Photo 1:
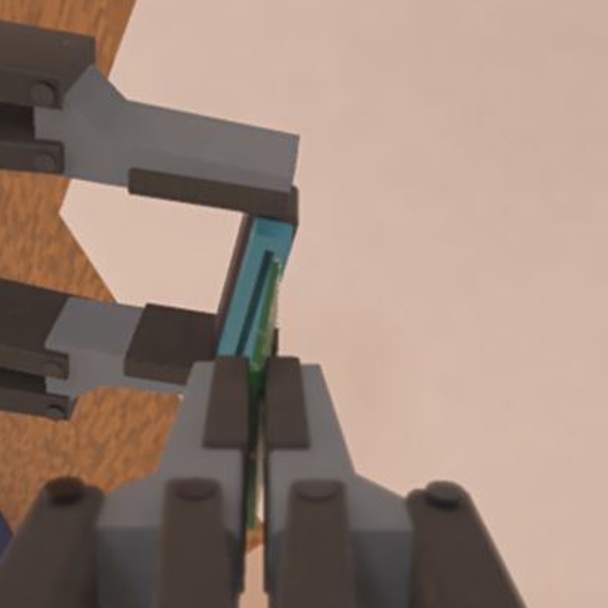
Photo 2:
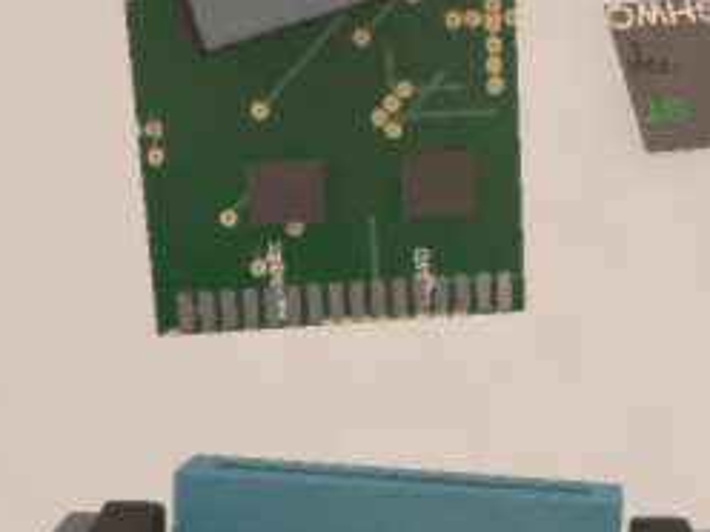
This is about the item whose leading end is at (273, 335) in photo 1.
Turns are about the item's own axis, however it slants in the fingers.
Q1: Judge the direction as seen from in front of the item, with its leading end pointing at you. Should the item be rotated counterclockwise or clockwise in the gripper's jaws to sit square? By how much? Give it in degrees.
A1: 0°
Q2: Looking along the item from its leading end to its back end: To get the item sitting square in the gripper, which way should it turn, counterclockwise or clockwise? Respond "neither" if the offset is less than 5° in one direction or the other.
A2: neither
